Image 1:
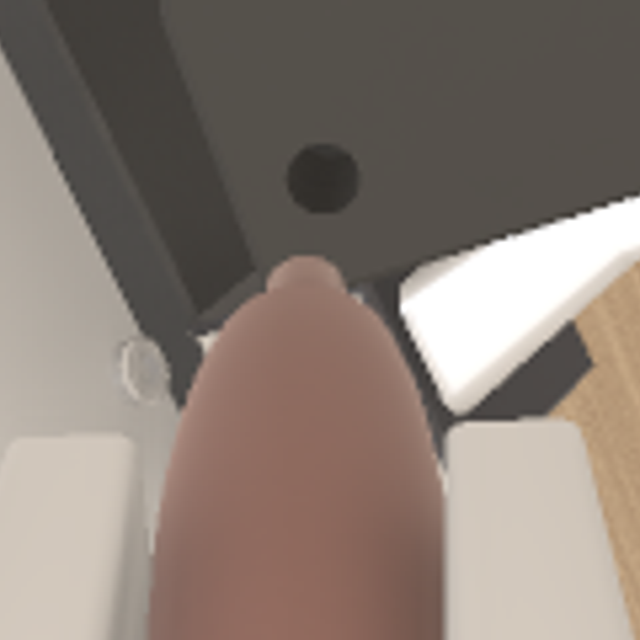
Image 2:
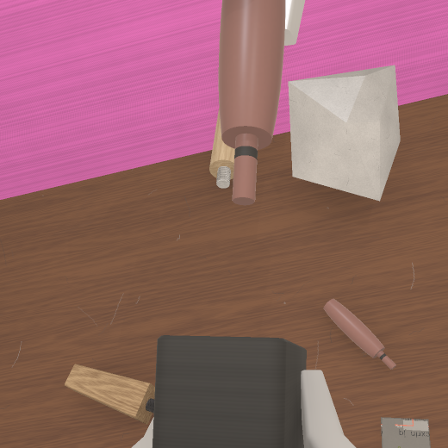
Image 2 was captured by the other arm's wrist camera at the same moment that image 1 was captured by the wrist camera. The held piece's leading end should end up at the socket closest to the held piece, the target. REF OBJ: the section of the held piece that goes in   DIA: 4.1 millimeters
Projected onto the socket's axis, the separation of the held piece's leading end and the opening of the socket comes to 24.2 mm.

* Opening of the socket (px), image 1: [323, 179]
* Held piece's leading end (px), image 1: [305, 292]
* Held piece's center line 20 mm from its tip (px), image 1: [303, 442]
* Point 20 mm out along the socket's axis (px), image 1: [306, 293]
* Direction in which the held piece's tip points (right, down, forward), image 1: [0.05, -0.26, 0.97]
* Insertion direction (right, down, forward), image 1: [0.10, -0.26, 0.96]
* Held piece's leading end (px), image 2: [243, 201]
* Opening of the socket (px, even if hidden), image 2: [246, 338]
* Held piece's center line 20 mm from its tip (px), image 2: [249, 96]
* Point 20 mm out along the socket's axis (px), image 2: [249, 223]
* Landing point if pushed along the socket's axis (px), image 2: [239, 338]
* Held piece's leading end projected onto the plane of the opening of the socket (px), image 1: [326, 154]
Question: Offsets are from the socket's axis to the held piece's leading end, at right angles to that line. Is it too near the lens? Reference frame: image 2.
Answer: No
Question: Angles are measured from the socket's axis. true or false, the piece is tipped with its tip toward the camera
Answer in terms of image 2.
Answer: true
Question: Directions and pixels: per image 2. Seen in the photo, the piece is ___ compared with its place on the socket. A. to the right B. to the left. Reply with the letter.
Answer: B
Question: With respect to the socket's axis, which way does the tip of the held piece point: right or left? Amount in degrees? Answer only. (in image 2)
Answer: 1 deg left
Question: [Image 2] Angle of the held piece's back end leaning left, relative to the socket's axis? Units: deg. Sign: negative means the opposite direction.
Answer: -1
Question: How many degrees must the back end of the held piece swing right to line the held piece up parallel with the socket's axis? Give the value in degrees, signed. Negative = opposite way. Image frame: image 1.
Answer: -3
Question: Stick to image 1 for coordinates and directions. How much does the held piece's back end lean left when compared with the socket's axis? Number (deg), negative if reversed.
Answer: -3
